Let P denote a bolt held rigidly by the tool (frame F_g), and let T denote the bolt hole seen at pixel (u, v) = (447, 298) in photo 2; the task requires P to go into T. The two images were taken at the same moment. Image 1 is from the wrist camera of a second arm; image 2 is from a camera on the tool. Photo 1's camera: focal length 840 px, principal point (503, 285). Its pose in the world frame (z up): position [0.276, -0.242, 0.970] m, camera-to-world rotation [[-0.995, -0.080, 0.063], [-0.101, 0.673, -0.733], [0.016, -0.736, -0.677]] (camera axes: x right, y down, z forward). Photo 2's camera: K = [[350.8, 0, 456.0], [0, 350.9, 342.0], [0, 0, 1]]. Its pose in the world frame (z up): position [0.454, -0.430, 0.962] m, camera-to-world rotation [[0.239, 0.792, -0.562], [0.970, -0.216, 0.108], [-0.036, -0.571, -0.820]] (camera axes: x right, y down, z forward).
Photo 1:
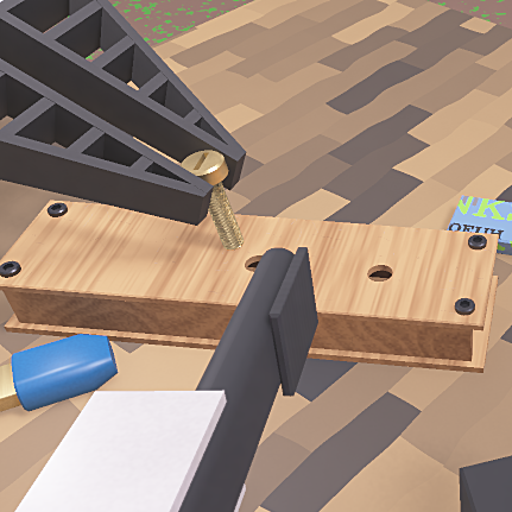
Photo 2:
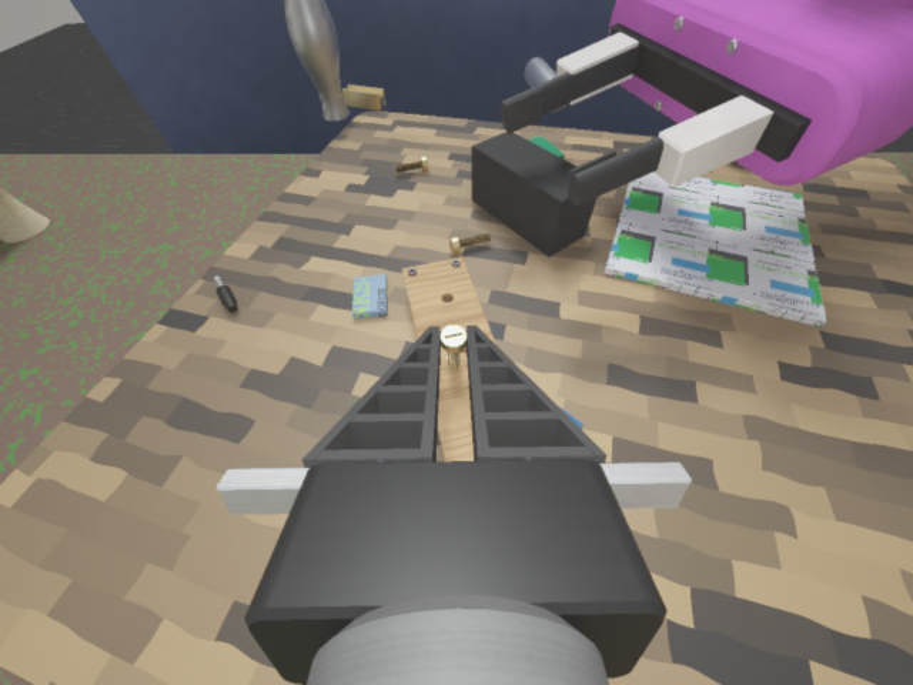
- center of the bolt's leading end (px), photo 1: (234, 243)
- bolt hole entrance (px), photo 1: (380, 273)
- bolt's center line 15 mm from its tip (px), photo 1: (217, 201)
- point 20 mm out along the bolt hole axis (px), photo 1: (373, 215)
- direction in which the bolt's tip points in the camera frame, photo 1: [0.09, 0.73, 0.68]
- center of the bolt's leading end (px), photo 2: (453, 365)
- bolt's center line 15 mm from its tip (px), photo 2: (453, 350)
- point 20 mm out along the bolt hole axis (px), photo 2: (445, 271)
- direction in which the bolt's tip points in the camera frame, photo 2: [0.00, 0.49, 0.87]
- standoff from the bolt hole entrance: 0.4 mm
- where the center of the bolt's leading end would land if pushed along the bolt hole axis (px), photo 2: (453, 365)
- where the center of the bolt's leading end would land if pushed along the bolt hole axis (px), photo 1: (234, 245)

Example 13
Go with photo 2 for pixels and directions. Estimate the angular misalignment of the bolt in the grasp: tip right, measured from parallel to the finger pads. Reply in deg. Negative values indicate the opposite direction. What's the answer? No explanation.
0

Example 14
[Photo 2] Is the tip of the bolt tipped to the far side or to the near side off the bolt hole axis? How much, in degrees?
6° to the far side

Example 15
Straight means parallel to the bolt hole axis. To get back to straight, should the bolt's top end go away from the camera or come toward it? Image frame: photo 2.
Away

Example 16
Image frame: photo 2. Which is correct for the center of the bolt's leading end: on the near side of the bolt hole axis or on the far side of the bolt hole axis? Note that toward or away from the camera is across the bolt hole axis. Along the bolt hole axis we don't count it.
near side
